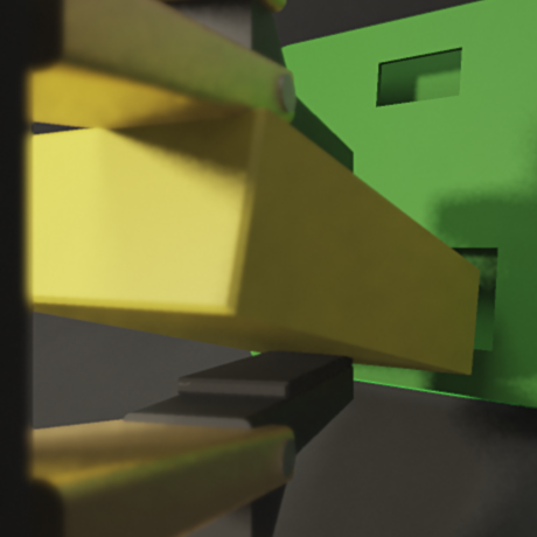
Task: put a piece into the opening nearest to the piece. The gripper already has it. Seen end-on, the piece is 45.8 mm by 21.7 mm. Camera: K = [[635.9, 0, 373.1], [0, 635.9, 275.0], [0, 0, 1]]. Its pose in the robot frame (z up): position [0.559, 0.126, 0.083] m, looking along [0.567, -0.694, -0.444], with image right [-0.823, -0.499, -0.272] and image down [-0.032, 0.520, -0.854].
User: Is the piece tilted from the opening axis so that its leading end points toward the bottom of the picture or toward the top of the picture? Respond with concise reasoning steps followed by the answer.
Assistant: Leading end at (377, 316)
50 mm back along its center line: (236, 265)
If it were straight, that would be at (200, 313)
The difference has a component of 49.7 px toward the top of the picture
At about 6.42 px/mm, that's 49.7 / 6.42 = 7.7 mm
Its back end leans asin(7.7 / 50) = 9° that way, so its leading end points toward the bottom of the picture
Answer: down
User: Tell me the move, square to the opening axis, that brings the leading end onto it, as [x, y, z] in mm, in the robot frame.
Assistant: [0.8, -3.1, 4.5]
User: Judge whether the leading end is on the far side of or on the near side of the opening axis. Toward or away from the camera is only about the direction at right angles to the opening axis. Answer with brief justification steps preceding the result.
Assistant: Leading end at (377, 316), opening at (403, 294)
Gap along the axis ≈ 11.9 mm
Pushed straight in, it lands at (405, 317)
Its miss has a component of 2.4 px to the near side
Scale that way ≈ 3.57 px/mm
Offset = 2.4 / 3.57 = 0.7 mm
Answer: near side
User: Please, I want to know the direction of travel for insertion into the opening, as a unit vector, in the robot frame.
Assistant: [0.00, -0.82, -0.57]
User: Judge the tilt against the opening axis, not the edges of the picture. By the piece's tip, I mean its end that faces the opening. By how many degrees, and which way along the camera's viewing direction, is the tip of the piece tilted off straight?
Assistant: 8° away from the camera
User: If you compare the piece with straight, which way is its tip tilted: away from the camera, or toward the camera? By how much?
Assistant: Away from the camera, 8 degrees
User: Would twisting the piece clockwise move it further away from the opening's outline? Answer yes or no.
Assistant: No
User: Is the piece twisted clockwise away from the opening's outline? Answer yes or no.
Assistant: No
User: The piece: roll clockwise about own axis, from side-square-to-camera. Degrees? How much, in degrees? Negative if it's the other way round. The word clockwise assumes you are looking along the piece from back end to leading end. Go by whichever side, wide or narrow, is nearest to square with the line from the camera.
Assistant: -15
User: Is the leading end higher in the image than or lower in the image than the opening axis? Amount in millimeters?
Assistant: lower, 5.5 mm
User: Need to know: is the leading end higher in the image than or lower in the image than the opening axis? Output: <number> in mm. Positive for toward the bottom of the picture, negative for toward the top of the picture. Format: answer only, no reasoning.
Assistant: +5.5
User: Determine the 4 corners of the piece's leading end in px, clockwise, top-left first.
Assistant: (299, 270), (477, 274), (469, 371), (288, 354)
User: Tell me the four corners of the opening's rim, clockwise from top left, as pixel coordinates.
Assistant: (330, 246), (498, 247), (492, 351), (324, 333)
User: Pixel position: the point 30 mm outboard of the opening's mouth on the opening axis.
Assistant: (325, 288)
